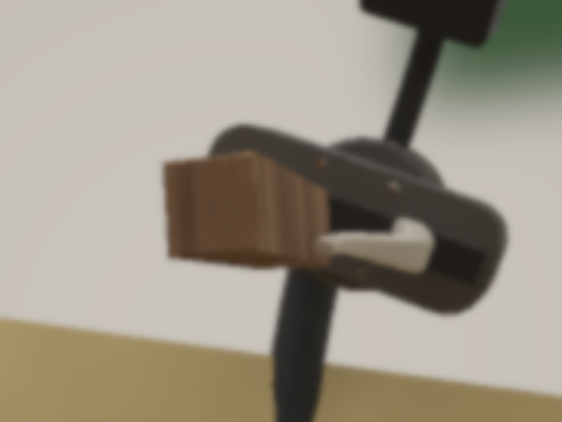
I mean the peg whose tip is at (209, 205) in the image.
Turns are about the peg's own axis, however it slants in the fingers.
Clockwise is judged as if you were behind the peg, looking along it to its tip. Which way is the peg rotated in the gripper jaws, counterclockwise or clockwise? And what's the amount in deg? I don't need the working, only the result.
clockwise, 24 deg
